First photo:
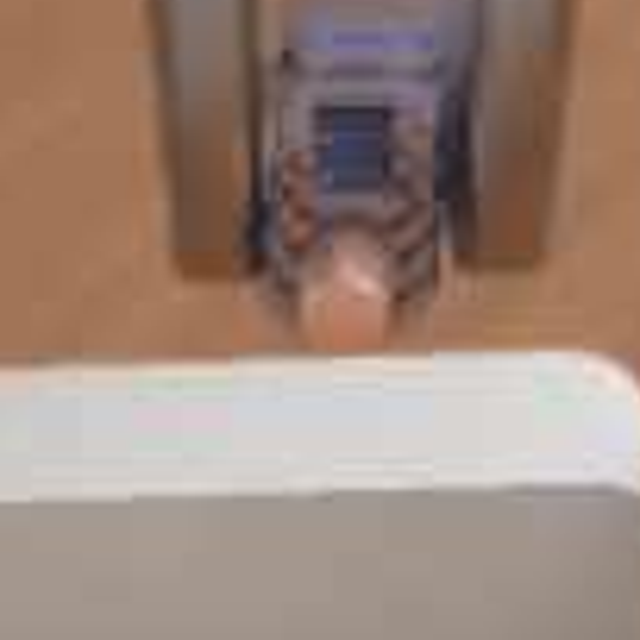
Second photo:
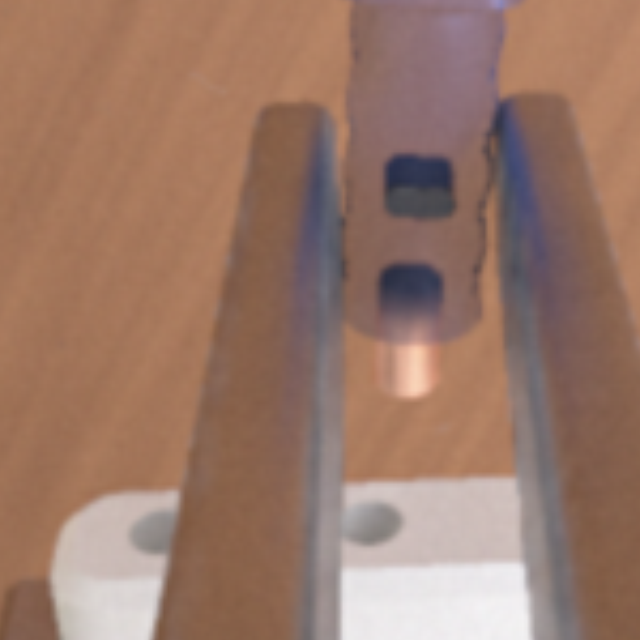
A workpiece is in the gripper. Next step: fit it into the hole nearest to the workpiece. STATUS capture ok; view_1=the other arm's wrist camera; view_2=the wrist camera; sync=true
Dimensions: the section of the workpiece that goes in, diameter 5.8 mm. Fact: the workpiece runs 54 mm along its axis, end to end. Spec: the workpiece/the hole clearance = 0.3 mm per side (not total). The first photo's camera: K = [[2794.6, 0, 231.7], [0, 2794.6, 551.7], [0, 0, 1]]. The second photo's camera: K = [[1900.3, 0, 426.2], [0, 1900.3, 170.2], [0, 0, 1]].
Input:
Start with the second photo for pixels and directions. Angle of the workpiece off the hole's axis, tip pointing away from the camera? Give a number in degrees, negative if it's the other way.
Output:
-3
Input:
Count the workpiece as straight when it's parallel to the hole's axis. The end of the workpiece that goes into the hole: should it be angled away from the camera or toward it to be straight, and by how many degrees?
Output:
Away from the camera, 3°
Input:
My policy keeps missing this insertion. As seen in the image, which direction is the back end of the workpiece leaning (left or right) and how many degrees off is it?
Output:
Right, 5 degrees
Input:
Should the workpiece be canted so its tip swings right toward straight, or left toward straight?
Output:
Right
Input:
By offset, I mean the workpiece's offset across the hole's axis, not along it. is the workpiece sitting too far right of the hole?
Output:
yes
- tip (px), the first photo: (343, 317)
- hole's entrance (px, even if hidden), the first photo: (293, 459)
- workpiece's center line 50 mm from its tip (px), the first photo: (368, 37)
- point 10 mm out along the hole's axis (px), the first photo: (287, 374)
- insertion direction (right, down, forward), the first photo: [0.02, 0.58, -0.81]
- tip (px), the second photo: (404, 379)
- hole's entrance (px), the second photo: (369, 522)
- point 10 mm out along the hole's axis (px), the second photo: (364, 439)
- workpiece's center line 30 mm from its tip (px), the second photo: (423, 76)
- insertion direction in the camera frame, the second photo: [0.03, 0.87, 0.50]
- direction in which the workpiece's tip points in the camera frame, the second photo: [-0.06, 0.89, 0.45]
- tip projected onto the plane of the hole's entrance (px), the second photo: (411, 522)
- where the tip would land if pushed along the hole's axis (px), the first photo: (356, 454)
